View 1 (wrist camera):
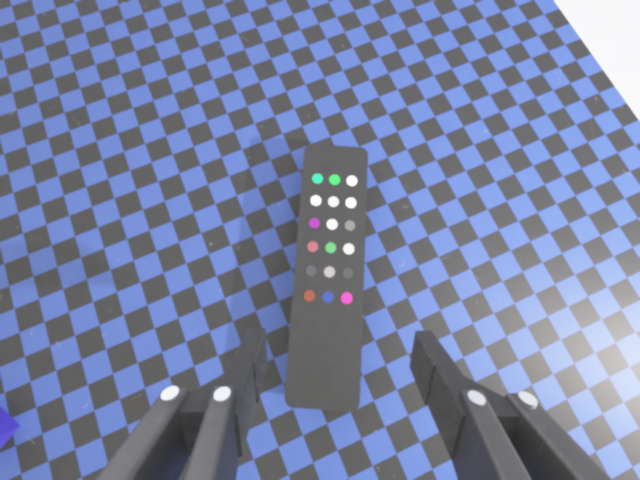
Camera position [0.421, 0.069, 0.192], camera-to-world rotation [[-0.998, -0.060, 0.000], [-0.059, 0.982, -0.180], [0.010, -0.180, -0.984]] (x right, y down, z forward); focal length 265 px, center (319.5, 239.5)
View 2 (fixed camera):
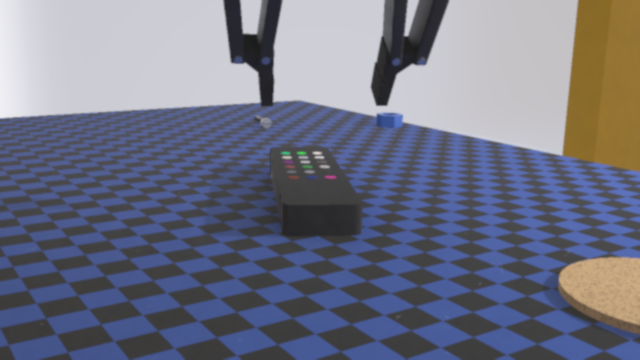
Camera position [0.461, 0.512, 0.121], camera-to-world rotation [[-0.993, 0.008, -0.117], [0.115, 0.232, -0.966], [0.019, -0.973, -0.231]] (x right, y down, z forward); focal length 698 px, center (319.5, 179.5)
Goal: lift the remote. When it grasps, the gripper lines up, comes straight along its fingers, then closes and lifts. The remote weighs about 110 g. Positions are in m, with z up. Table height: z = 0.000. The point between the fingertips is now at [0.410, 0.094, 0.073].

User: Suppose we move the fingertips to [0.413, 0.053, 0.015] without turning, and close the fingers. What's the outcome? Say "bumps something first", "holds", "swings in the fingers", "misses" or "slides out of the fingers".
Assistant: holds

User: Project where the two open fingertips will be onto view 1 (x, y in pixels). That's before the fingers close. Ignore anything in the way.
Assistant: [284, 263] and [377, 265]

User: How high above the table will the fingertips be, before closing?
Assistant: 0.015 m

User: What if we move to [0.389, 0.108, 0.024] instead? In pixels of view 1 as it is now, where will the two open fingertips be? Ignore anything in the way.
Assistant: [315, 356] and [419, 358]

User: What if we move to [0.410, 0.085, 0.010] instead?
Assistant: [285, 312] and [378, 314]
